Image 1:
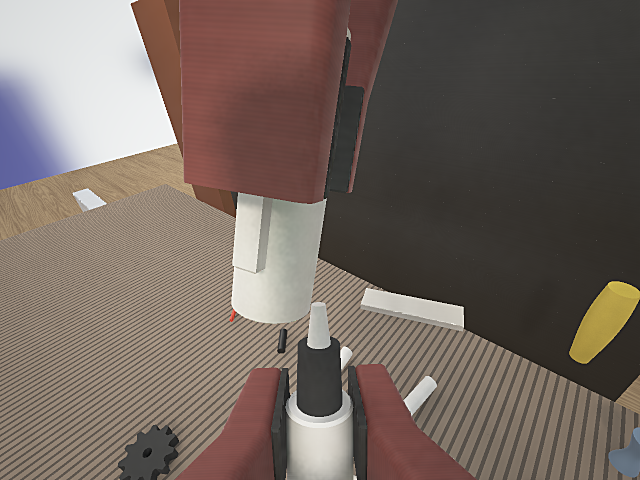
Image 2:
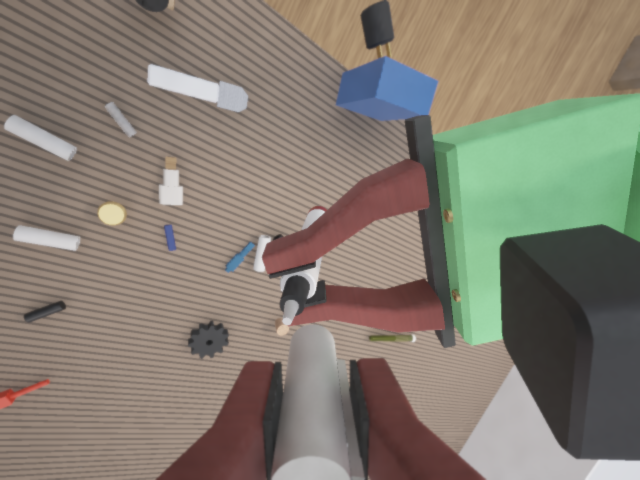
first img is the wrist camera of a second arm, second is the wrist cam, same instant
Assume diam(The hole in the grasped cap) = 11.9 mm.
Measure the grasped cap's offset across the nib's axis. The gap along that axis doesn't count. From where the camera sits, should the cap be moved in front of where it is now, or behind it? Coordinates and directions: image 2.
in front
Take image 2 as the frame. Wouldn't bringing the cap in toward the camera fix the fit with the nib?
Yes
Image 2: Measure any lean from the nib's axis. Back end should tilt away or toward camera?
away
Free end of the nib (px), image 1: [318, 304]
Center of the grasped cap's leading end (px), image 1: [271, 304]
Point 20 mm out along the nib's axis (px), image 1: [317, 211]
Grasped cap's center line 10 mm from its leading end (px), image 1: [277, 254]
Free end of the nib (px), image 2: [287, 321]
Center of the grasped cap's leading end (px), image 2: [312, 344]
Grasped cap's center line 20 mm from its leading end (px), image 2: [311, 385]
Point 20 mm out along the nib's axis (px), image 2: [272, 368]
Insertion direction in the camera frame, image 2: [0.09, -0.39, 0.91]
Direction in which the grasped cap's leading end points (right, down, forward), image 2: [-0.02, -0.22, 0.98]
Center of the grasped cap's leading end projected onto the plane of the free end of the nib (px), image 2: [313, 339]
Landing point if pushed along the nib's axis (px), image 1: [271, 315]
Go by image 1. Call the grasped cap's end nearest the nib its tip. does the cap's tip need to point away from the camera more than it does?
no
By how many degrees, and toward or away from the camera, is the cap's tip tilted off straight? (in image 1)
10 degrees, away from the camera.
